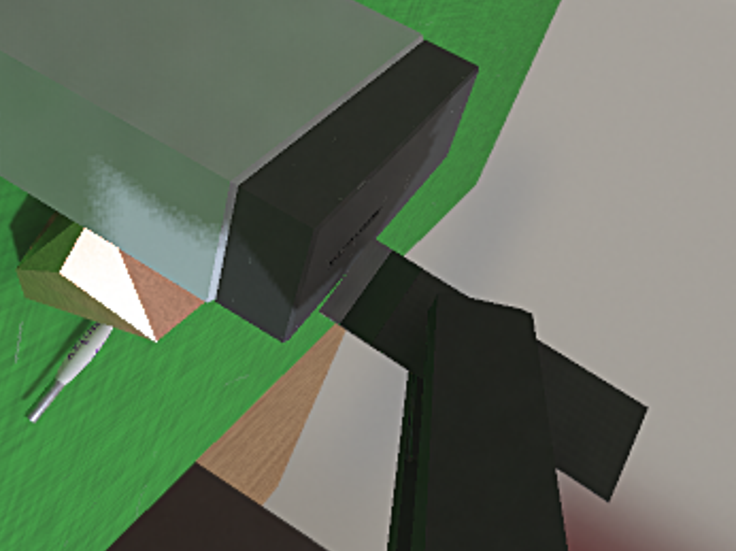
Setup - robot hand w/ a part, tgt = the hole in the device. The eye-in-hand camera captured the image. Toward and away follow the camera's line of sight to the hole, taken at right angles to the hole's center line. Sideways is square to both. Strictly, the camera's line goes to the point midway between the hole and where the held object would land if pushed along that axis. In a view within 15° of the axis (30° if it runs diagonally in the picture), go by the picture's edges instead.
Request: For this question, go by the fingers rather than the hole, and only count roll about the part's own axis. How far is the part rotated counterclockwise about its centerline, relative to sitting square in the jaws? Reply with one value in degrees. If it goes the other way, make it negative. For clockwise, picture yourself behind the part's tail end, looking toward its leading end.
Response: 25
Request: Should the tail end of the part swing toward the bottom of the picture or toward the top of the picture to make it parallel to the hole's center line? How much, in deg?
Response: Up, 2°
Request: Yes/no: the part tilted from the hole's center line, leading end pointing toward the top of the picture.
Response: Yes
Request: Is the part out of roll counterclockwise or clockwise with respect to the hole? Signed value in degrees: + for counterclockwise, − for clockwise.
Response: 25
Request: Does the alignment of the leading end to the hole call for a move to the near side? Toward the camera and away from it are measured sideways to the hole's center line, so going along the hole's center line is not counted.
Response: Yes
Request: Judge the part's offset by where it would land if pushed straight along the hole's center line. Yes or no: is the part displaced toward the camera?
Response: No
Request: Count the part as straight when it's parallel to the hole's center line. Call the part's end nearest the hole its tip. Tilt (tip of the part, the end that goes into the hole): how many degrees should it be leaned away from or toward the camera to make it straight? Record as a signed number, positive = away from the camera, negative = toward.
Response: -2°
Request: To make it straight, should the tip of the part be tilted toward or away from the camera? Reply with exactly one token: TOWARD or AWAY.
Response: TOWARD
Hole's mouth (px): (356, 236)
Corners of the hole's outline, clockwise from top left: (380, 207), (378, 213), (328, 268), (330, 262)
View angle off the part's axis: 76°
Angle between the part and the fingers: 64°
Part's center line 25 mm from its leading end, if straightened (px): (481, 351)
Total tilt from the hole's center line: 3°
